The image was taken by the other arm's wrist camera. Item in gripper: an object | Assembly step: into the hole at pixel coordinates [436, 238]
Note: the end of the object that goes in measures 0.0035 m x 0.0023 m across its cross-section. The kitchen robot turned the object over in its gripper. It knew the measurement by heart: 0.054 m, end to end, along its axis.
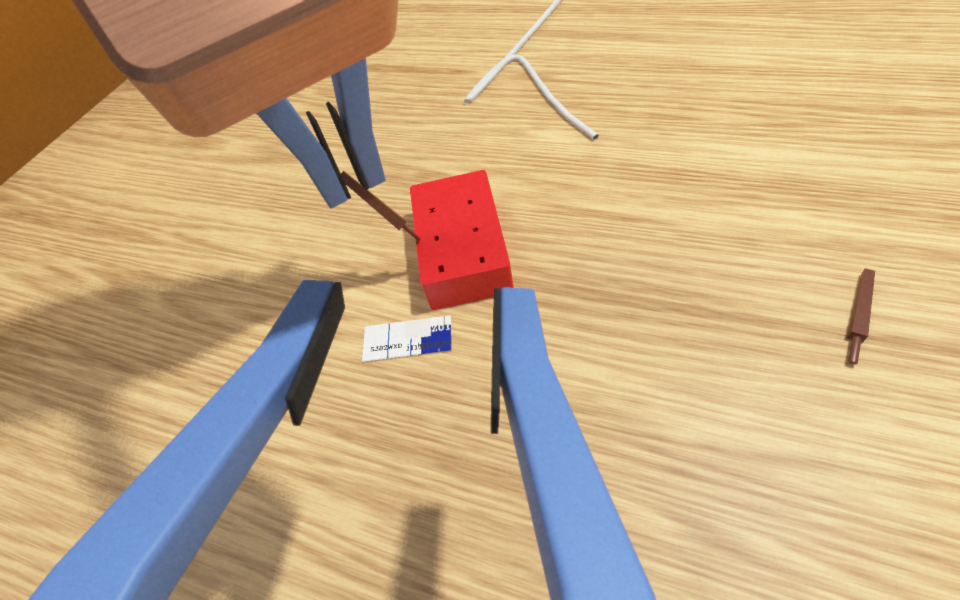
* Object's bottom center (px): (418, 239)
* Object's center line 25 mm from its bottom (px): (386, 211)
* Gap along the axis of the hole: 0.0020 m
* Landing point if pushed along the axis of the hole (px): (419, 241)
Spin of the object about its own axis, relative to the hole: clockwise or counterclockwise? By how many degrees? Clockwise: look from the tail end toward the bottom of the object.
Can't tell exactly from this view: probably between 1 deg clockwise and 49 deg counterclockwise. A closer look or another angle would help.
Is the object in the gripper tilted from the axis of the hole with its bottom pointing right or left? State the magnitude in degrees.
Right, 26 deg
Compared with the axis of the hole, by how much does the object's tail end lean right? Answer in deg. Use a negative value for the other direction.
-26
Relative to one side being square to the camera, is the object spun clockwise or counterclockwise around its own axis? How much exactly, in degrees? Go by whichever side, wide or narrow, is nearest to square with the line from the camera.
Can't tell exactly from this view: somewhere between 29 deg clockwise and 21 deg counterclockwise. I'd look again from closer, or from another side.
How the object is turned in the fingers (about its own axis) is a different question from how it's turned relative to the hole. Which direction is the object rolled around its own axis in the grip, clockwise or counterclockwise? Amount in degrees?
Unclear from this view: probably between 43 deg clockwise and 7 deg counterclockwise. A closer look or another angle would help.
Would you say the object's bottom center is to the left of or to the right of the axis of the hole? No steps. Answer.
Left
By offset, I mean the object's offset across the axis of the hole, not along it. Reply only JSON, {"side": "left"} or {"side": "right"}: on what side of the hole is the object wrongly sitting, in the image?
{"side": "left"}
